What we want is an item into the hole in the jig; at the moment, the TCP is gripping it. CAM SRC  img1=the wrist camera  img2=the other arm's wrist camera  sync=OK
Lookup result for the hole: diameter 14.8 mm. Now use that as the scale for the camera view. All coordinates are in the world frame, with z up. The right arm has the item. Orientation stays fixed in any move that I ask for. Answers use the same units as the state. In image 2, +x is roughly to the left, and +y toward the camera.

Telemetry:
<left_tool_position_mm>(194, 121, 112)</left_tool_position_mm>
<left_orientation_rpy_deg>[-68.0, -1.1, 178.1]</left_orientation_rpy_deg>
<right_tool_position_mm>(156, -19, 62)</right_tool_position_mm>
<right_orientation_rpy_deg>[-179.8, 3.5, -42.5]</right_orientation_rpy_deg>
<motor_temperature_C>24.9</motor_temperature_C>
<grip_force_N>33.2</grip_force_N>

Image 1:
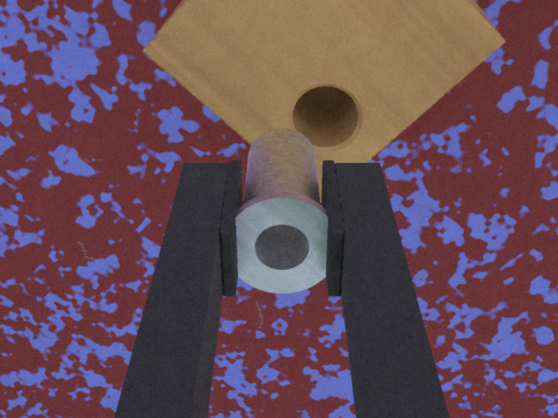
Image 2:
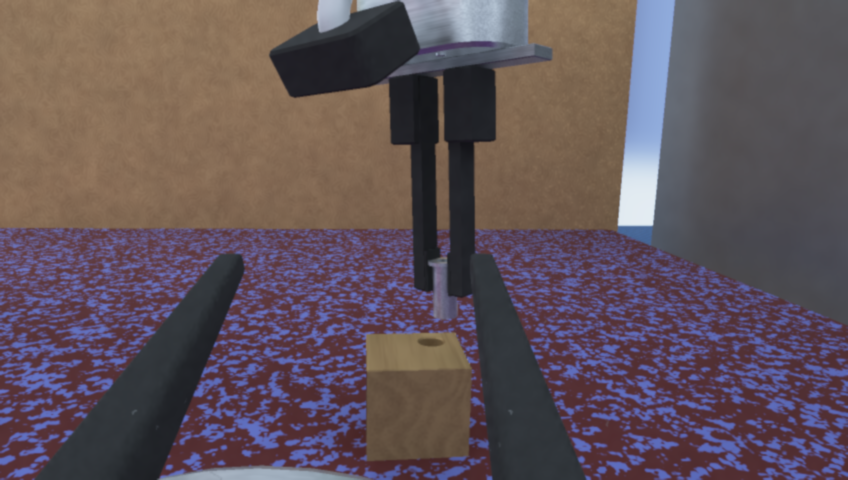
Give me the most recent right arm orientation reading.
[-179.8, 3.5, -42.5]

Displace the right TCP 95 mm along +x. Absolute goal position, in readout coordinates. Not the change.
(251, -19, 62)
